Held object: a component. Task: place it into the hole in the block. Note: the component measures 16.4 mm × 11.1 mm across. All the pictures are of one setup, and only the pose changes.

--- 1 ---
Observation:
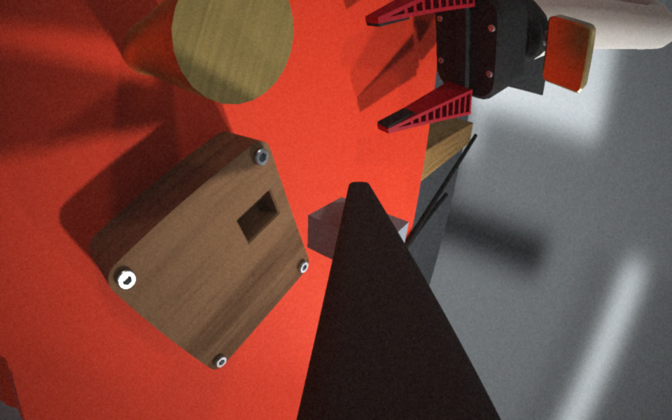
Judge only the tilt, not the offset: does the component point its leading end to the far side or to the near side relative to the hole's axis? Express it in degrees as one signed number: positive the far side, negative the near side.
0.0
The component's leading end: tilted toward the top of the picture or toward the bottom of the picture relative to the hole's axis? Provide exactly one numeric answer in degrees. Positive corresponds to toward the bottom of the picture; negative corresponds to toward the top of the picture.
0.0
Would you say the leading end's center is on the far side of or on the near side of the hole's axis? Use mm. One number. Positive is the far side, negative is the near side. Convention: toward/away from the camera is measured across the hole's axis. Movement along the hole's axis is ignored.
-4.0
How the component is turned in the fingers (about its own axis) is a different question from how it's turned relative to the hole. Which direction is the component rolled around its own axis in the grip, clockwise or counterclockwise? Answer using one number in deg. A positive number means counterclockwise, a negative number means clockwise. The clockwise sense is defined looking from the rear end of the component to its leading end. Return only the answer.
-6.2
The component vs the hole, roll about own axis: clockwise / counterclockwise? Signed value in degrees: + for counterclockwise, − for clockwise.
-21.0
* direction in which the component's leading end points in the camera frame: [-0.81, -0.32, 0.50]

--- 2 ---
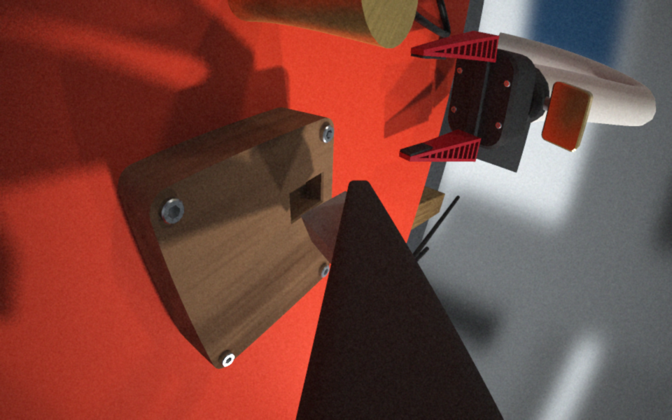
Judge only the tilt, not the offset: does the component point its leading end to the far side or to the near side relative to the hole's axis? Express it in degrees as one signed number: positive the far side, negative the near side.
23.5
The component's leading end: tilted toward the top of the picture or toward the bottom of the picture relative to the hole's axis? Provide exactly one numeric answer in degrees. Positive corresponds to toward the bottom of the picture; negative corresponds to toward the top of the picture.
-12.6
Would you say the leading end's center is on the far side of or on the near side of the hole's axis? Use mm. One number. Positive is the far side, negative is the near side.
-3.7
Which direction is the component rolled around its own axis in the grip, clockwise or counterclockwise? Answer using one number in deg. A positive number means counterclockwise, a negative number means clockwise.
15.3
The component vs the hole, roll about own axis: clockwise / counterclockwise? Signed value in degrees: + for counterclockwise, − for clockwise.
15.3
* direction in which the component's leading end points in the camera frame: [-0.48, -0.44, 0.76]

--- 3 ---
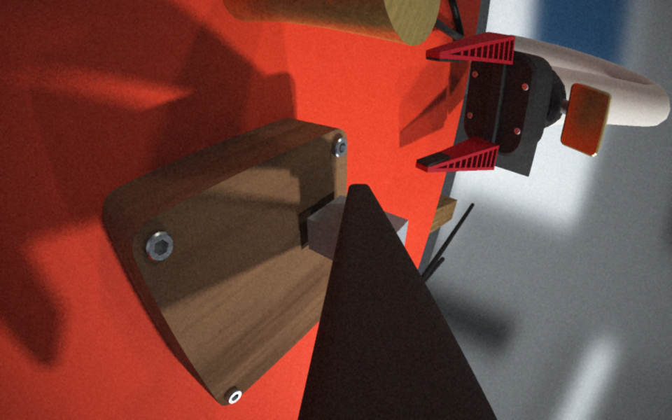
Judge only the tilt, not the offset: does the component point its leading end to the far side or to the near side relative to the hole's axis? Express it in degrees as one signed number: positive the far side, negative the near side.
0.0
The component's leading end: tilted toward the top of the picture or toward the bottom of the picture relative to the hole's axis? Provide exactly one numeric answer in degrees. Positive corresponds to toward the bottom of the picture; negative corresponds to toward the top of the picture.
0.0
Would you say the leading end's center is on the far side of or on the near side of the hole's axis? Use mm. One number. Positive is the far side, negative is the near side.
0.0
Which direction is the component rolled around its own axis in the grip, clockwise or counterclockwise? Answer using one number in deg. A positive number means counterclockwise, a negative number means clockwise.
0.0
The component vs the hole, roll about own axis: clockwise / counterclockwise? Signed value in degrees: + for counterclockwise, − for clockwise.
0.0
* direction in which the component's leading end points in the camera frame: [-0.81, -0.32, 0.50]

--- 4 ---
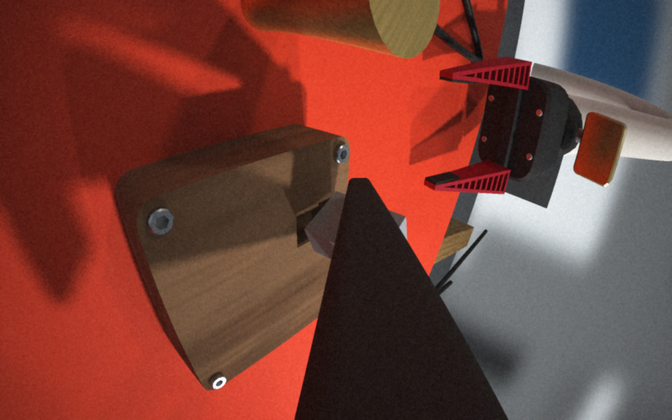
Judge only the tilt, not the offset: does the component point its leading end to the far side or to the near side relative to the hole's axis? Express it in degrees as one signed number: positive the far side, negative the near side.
-4.0
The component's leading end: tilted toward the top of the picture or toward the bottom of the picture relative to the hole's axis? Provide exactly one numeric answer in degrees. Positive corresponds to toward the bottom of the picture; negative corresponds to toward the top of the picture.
3.7
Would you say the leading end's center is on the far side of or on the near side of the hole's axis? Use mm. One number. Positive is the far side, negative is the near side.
-3.9
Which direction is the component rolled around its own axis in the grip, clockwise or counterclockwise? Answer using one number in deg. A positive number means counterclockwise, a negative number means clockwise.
19.4
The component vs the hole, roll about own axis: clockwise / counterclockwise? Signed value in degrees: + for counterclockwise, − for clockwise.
23.4
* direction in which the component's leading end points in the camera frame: [-0.81, -0.32, 0.50]

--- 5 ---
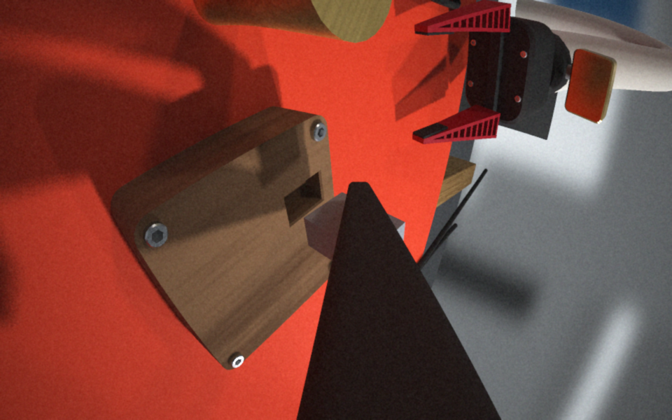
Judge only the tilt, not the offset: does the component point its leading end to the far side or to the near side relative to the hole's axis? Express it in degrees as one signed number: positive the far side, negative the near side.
3.5
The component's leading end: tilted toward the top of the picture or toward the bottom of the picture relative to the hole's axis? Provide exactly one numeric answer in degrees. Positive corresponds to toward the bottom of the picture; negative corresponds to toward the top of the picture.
-3.5
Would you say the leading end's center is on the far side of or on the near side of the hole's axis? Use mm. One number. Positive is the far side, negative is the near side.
-2.9
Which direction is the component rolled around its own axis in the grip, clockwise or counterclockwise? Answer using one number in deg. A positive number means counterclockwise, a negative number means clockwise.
6.4
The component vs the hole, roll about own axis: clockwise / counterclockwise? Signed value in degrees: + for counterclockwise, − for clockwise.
-0.7
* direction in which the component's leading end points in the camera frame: [-0.73, -0.38, 0.57]

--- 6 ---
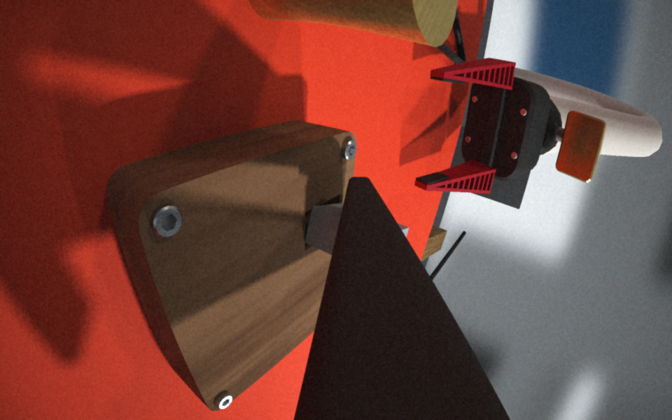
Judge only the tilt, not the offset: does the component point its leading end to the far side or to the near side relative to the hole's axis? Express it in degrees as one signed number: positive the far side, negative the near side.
0.3
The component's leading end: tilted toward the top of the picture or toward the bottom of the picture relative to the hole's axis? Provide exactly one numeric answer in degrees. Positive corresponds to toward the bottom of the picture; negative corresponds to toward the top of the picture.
0.5
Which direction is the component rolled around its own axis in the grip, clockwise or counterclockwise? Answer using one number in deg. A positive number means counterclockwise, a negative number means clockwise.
-22.6
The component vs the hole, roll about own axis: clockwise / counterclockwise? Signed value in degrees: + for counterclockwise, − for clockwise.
-16.6
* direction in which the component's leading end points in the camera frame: [-0.81, -0.31, 0.50]

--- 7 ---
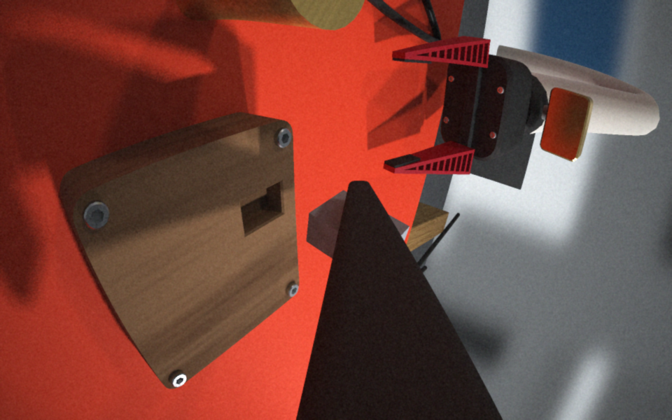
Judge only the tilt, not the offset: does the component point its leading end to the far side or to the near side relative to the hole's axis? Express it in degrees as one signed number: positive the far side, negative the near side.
-5.8
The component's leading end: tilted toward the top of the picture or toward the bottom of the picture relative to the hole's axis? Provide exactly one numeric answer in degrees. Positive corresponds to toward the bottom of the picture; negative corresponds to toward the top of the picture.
-7.7
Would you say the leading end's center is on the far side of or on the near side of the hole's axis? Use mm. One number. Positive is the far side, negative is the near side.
6.4
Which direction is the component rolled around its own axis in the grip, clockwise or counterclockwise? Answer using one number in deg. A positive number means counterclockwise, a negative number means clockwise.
-0.1
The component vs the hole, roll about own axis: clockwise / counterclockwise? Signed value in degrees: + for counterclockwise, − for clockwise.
2.6
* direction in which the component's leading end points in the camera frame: [-0.79, -0.46, 0.41]

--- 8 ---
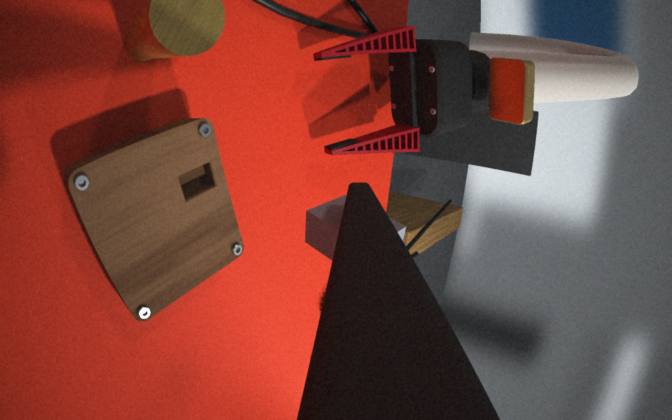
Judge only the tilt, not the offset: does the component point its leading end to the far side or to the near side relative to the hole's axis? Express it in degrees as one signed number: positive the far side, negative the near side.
1.4
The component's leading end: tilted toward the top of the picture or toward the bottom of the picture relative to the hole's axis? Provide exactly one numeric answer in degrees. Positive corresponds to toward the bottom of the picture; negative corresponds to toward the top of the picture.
-11.5
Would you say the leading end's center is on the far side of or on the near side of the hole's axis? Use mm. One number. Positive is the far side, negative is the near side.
5.2
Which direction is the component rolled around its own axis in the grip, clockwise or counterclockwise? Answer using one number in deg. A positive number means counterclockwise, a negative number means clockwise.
-5.6
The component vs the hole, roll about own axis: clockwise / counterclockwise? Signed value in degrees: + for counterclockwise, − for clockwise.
-6.0
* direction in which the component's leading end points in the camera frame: [-0.71, -0.40, 0.58]
